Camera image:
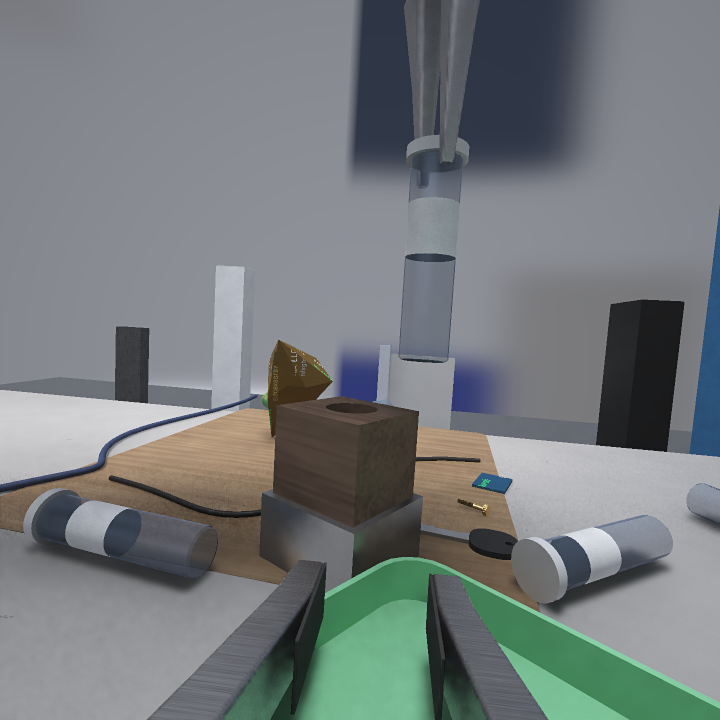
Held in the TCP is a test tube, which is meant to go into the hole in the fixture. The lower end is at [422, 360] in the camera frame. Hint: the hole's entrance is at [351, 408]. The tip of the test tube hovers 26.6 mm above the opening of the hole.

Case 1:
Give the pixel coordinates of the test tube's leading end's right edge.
[445, 362]
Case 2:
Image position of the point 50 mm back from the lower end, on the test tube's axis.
[431, 243]
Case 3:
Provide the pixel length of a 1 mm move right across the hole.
2.0
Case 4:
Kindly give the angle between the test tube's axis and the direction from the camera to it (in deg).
86 deg
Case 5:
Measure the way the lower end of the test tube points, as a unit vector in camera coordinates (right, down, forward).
[-0.06, 1.00, 0.08]
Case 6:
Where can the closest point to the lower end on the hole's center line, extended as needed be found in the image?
[355, 353]
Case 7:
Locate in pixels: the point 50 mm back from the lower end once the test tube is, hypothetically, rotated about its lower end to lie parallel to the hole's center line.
[431, 243]
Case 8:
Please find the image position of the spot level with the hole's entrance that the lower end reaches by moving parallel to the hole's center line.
[418, 420]
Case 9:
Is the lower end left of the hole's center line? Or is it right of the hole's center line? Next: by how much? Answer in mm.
Right, 31 mm
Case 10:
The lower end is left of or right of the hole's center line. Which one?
Right
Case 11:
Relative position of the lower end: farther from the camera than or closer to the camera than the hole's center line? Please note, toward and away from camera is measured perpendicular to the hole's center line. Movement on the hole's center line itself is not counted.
Closer
